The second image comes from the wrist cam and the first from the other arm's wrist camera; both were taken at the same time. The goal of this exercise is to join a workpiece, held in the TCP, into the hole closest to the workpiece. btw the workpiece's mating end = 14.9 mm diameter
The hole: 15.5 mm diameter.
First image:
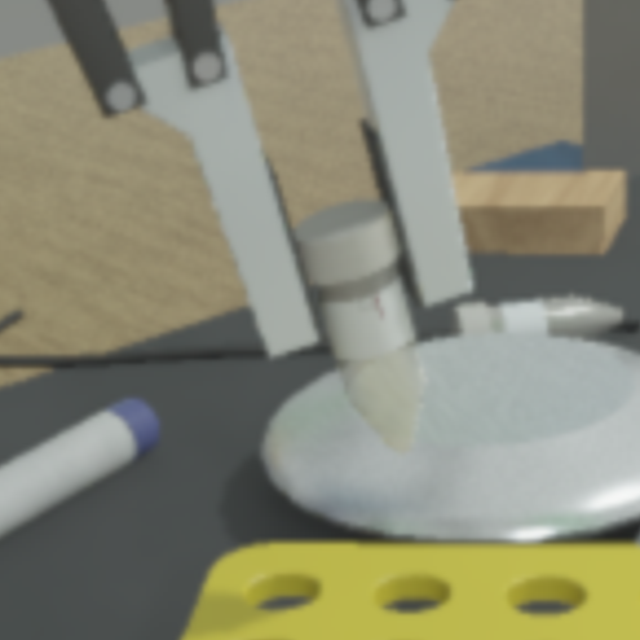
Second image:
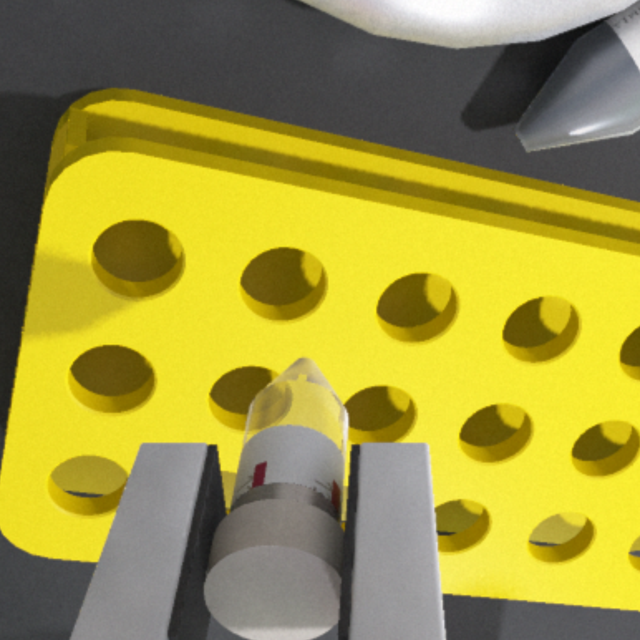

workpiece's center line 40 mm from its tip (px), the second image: (281, 548)
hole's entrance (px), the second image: (283, 286)
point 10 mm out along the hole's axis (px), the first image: (408, 548)
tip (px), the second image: (305, 366)
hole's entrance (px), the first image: (411, 592)
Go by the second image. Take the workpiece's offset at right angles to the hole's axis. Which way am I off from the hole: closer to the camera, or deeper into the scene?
Closer to the camera.
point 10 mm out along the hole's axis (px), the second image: (289, 316)
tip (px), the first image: (403, 448)
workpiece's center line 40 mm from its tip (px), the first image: (351, 262)
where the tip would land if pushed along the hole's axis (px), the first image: (410, 583)
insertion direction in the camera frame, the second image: [-0.19, -0.58, 0.79]
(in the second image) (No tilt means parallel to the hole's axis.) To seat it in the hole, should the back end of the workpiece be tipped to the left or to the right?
right
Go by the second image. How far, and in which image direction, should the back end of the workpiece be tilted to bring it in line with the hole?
11° to the right
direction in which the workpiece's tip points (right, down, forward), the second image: [0.00, -0.60, 0.80]
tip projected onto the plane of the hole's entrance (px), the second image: (285, 269)
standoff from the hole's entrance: 0.0303 m
